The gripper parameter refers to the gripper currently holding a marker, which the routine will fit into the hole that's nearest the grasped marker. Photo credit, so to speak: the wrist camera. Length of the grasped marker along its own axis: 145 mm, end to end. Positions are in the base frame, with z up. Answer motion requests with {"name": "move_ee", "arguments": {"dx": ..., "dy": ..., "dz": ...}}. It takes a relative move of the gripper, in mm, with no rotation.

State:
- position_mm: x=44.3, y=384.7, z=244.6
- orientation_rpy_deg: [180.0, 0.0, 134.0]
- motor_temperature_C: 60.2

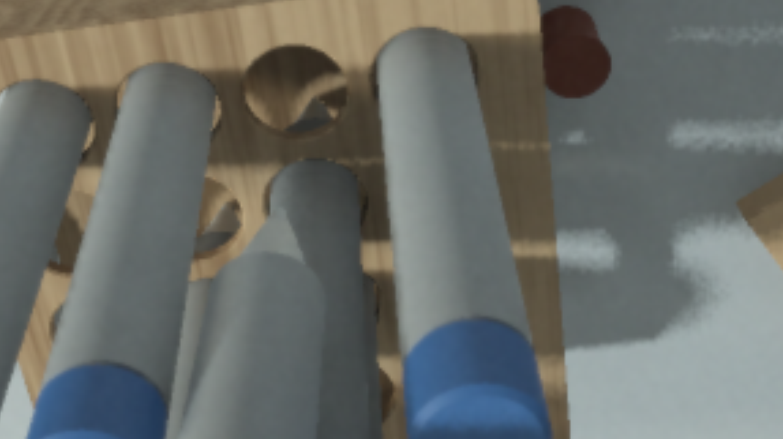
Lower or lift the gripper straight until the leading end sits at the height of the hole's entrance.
{"name": "move_ee", "arguments": {"dx": 0.0, "dy": 0.0, "dz": -36.2}}

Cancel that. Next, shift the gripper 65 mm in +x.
{"name": "move_ee", "arguments": {"dx": 65.0, "dy": 0.0, "dz": 0.0}}
